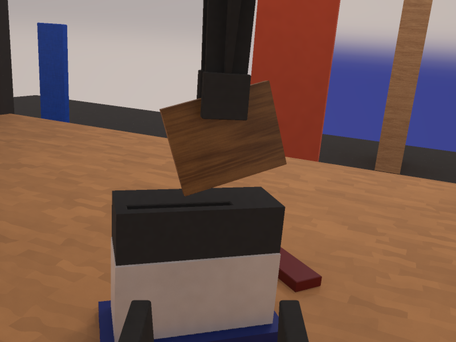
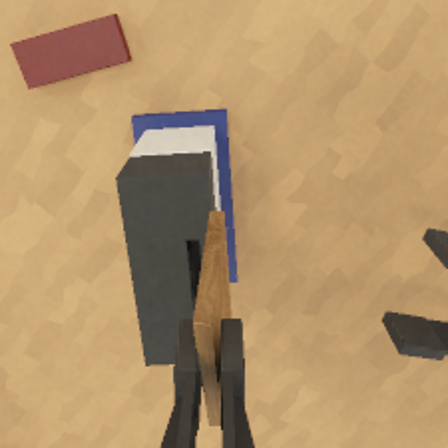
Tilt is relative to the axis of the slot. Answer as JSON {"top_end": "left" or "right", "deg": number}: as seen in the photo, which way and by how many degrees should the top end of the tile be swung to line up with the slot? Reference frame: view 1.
{"top_end": "right", "deg": 18}
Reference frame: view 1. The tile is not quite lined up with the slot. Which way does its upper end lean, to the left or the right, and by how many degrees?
To the left, 18°
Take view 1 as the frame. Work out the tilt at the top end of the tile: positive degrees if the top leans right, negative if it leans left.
-18°
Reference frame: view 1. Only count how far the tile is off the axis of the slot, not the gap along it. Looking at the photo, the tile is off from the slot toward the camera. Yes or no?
Yes
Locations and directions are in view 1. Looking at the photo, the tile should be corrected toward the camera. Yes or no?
No
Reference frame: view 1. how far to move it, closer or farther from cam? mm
farther, 5.0 mm
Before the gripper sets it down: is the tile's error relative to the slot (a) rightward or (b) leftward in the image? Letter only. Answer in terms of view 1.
a
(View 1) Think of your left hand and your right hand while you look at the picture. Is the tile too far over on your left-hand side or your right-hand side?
It's too far over on the right-hand side.
